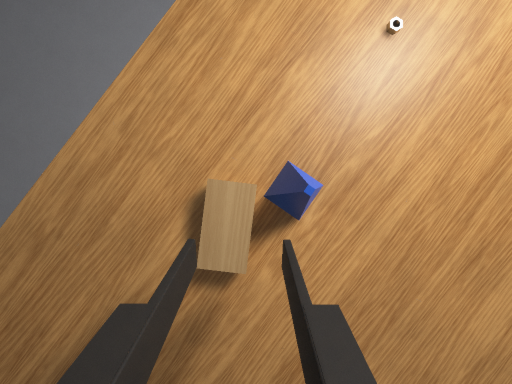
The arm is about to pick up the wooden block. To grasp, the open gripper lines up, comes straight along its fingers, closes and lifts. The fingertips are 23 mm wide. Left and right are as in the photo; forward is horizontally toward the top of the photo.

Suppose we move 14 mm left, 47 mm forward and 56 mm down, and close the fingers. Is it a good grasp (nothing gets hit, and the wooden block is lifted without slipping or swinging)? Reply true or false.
true

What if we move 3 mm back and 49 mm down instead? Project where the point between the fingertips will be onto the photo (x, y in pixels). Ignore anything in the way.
(242, 241)

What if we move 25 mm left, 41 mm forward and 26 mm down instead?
(212, 195)

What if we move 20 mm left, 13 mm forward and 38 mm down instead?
(220, 226)

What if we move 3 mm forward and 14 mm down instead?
(240, 244)
